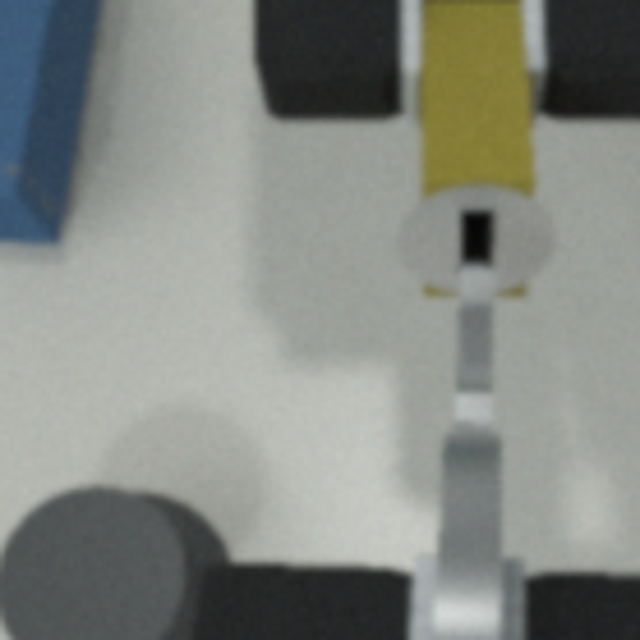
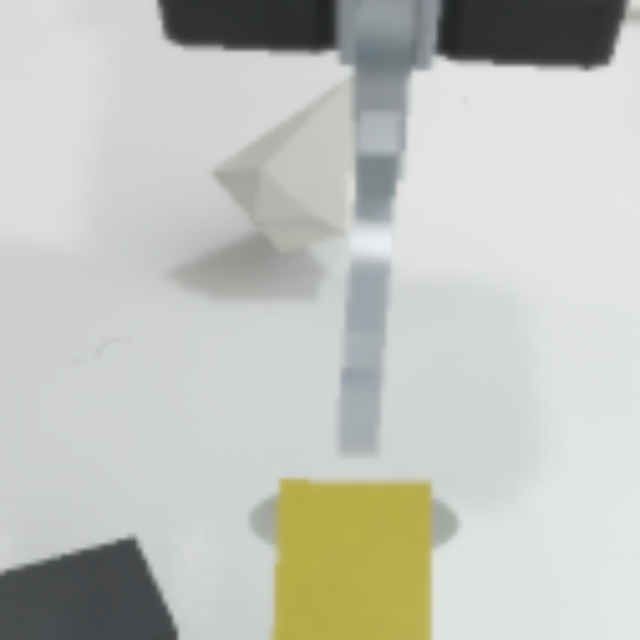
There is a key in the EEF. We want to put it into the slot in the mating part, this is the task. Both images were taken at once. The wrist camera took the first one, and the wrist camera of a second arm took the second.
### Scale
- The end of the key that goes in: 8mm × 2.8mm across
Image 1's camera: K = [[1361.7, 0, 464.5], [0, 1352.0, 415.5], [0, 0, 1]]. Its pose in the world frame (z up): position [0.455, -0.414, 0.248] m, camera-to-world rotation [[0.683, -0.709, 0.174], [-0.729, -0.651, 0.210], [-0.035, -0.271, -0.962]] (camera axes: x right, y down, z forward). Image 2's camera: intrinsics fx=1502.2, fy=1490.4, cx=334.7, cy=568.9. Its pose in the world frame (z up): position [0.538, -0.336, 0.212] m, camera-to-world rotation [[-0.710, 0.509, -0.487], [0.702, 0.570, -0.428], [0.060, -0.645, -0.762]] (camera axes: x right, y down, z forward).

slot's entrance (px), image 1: (476, 242)
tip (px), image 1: (477, 273)
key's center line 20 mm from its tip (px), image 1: (472, 454)
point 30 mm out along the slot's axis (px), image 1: (487, 537)
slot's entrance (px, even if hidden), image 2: (354, 524)
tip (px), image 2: (357, 450)
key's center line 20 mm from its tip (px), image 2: (376, 183)
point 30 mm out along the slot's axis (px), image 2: (361, 150)
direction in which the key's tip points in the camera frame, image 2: [-0.07, 0.96, -0.25]
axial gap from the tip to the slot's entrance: 4.9 mm
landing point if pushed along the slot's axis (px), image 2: (355, 517)
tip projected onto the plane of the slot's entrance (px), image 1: (475, 231)
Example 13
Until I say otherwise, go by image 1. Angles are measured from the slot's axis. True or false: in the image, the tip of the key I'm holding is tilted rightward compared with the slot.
True
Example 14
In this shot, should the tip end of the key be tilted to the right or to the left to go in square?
It should be tilted to the left.
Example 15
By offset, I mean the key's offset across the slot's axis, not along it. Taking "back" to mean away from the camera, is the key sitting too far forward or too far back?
too far forward
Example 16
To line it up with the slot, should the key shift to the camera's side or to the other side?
the other side
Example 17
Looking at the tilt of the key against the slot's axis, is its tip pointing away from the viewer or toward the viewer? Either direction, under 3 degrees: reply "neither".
away
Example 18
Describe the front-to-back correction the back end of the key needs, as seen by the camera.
Leaning away from the camera
